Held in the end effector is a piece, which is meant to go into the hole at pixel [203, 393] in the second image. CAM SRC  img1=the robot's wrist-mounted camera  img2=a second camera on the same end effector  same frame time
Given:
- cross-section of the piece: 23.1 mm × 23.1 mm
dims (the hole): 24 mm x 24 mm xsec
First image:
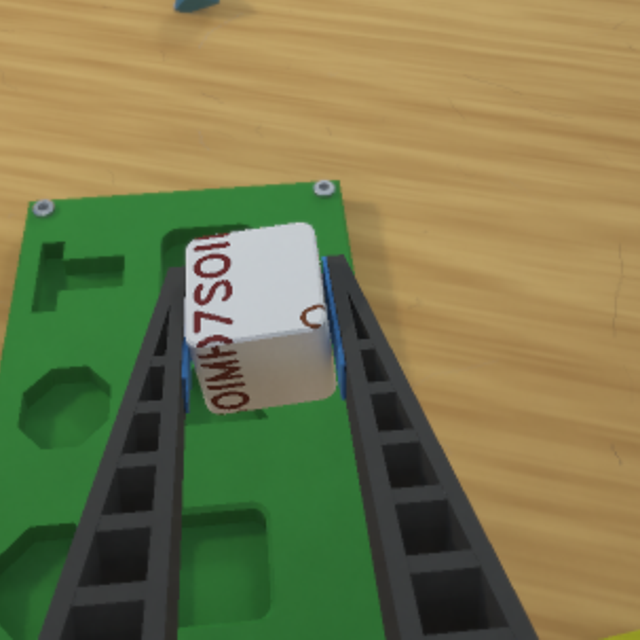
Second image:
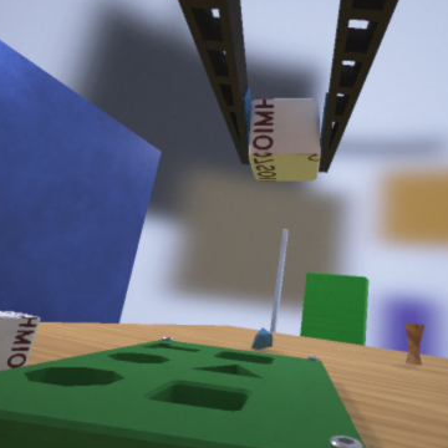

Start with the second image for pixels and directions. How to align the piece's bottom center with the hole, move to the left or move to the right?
left

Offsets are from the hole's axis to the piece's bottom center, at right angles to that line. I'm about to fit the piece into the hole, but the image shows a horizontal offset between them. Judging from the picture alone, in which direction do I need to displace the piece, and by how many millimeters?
Left, 14.7 mm.

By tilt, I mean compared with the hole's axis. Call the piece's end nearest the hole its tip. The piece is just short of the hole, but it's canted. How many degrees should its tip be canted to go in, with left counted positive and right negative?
+6°

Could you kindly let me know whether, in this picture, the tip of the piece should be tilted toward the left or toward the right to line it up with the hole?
The tip should be tilted toward the left.

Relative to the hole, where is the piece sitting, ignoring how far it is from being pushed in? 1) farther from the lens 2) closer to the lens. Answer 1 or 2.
1

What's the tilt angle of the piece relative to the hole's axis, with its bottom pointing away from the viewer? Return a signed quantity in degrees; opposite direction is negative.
-1

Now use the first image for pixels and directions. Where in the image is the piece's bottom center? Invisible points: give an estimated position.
(268, 350)

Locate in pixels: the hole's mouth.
(214, 563)

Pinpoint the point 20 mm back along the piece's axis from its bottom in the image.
(252, 281)

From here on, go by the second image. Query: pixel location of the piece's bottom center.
(285, 169)

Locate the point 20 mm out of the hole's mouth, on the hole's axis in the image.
(215, 319)

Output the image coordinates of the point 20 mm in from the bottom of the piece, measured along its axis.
(285, 118)

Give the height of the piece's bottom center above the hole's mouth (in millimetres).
71.5 mm

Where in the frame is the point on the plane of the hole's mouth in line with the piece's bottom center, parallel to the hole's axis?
(254, 397)

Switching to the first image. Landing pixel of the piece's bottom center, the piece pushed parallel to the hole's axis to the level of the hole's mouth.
(277, 540)

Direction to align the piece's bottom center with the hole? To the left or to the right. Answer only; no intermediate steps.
left

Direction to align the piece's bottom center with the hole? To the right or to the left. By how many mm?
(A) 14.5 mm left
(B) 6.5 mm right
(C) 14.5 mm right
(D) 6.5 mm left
A
